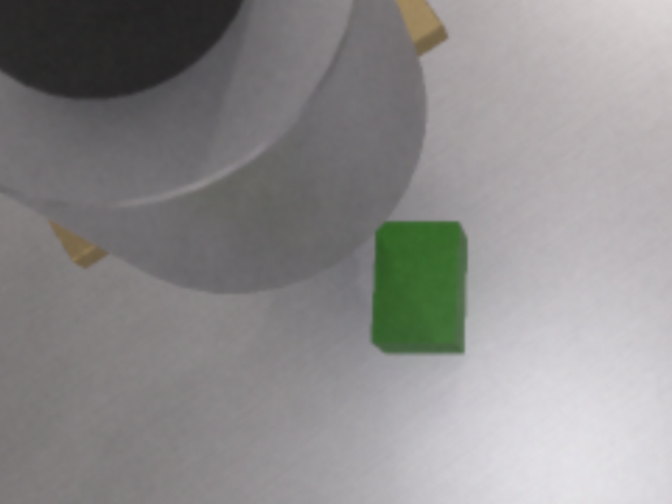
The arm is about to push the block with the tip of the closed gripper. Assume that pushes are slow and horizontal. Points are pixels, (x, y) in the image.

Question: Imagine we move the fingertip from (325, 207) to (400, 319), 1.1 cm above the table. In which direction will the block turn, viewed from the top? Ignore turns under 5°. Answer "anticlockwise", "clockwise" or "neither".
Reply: anticlockwise
